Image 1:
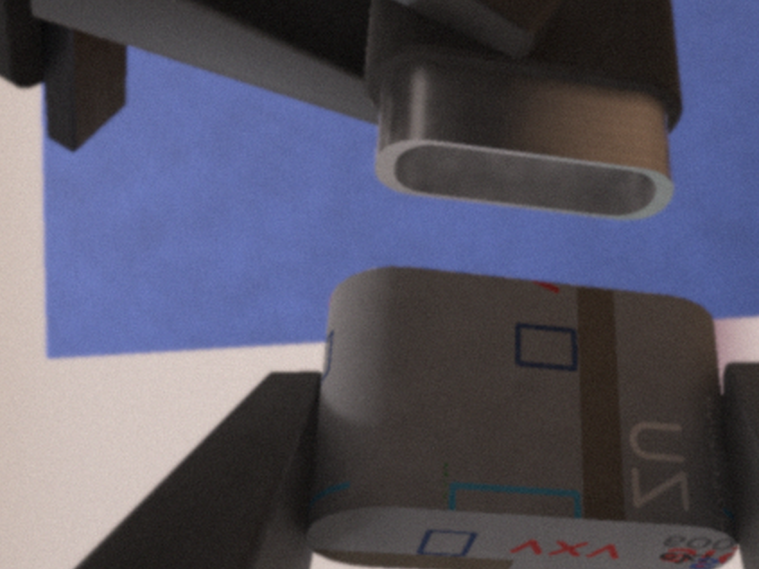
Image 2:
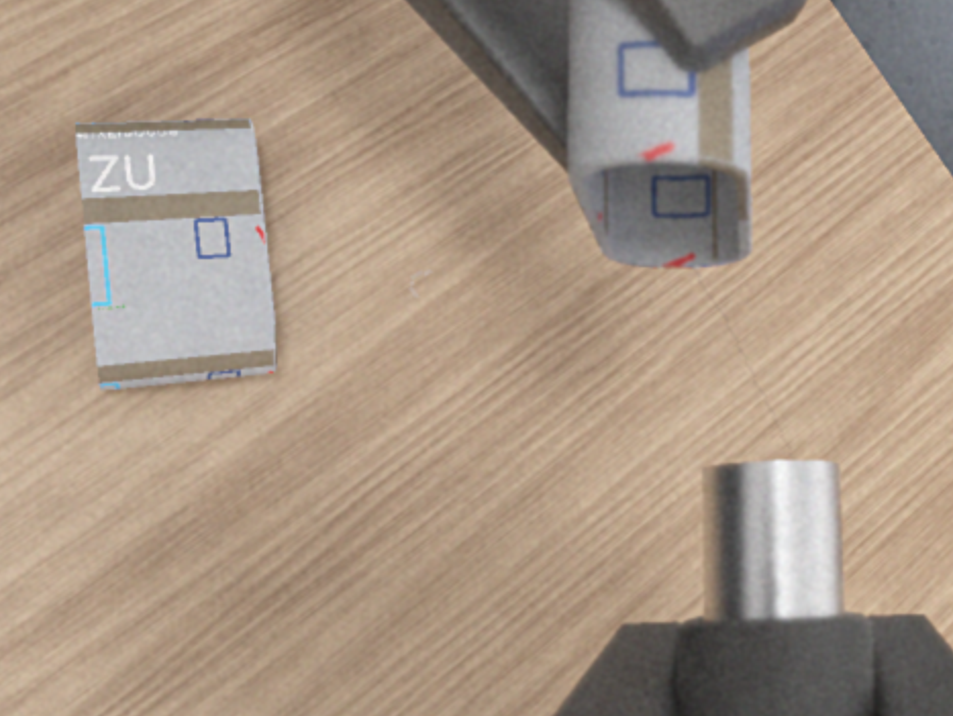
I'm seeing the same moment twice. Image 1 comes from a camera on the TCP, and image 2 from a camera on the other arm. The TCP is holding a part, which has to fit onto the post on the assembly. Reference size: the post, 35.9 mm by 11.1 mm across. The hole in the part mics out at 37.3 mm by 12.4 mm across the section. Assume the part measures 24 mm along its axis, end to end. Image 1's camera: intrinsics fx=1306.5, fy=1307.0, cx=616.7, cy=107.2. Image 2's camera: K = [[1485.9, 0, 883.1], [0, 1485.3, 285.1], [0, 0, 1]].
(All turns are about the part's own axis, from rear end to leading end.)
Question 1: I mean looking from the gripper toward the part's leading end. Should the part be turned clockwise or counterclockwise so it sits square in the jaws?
Counterclockwise
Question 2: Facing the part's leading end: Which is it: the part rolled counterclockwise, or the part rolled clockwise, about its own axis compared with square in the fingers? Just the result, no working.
Counterclockwise
